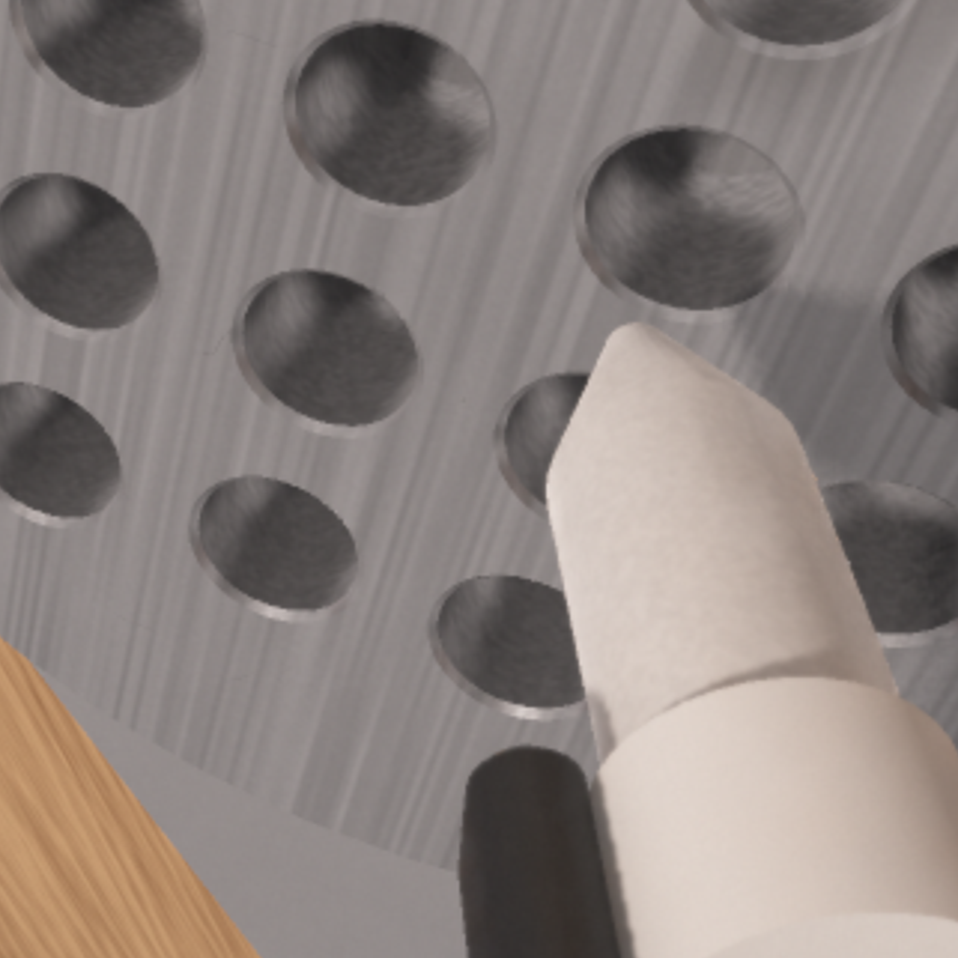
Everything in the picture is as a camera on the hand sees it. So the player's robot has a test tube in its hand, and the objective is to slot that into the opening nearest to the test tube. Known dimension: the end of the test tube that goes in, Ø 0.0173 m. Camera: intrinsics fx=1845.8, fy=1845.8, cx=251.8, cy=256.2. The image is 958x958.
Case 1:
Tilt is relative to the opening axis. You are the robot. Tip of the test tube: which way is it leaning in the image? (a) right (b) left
b
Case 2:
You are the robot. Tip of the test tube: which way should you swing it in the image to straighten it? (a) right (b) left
a
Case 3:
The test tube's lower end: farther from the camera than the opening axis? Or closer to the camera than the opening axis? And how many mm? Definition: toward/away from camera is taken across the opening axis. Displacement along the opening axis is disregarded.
Closer, 3.2 mm
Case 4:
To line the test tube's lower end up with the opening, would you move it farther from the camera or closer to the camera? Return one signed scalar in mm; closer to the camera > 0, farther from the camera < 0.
-3.2
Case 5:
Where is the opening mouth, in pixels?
(687,227)
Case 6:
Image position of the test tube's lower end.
(634,346)
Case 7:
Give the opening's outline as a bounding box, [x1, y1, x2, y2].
[583, 133, 795, 315]
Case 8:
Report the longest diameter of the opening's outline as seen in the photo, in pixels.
215 px
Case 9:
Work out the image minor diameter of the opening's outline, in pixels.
178 px
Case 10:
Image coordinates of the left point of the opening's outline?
(585,196)
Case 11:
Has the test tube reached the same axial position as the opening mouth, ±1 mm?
No
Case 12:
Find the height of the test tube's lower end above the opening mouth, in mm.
23.4 mm
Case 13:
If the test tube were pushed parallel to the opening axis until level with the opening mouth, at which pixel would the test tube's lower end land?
(685,192)
